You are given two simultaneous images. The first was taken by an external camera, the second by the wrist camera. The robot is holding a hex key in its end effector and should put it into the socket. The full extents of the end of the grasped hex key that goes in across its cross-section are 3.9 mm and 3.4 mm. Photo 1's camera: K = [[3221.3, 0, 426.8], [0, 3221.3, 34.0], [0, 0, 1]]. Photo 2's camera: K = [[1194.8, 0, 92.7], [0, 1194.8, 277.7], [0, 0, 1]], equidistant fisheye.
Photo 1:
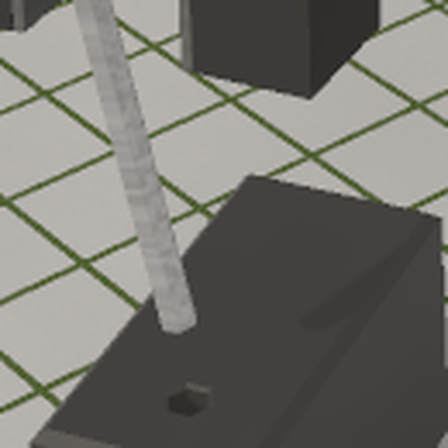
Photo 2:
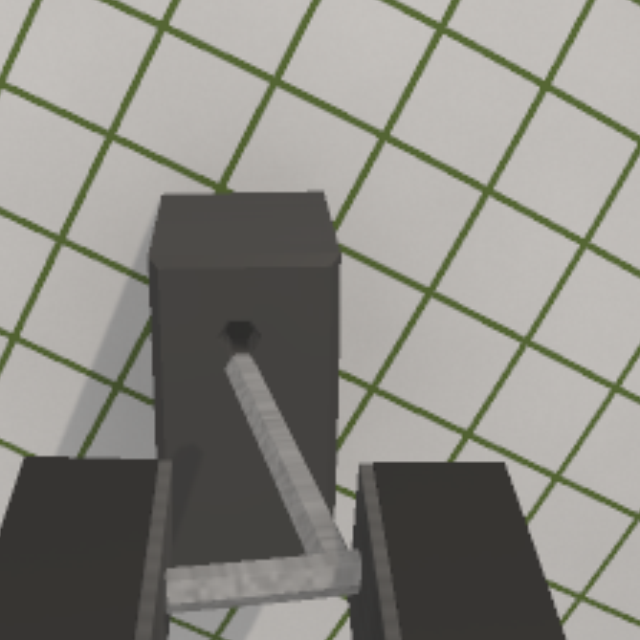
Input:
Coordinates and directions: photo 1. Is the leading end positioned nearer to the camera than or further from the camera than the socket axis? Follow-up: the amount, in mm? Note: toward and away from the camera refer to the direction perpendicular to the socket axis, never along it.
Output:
0.1 mm nearer
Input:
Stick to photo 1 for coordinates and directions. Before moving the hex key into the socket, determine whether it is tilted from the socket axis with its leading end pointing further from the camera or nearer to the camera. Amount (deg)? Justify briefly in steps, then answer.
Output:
If it were straight, the hex key would be seen about 53° from end-on
It's seen about 61° from end-on
Its back end leans 61 - 53 = 8° further from the camera, so its leading end points nearer to the camera
=> 8° nearer
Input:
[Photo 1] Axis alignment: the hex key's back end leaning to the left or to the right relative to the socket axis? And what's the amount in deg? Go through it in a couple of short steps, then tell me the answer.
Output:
Leading end at [180, 324]
30 mm back along its center line: [109, 65]
If it were straight, that would be at [158, 77]
The difference has a component of 47.4 px to the left
At about 10.3 px/mm, that's 47.4 / 10.3 = 4.6 mm
Its back end leans asin(4.6 / 30) = 9° that way, so its leading end points to the right
=> 9° left
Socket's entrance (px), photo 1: [188, 399]
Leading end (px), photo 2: [240, 366]
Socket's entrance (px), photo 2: [239, 337]
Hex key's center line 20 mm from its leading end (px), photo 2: [277, 445]
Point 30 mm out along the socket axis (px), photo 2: [239, 444]
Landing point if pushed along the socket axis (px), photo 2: [240, 336]
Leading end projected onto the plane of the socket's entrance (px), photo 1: [186, 399]
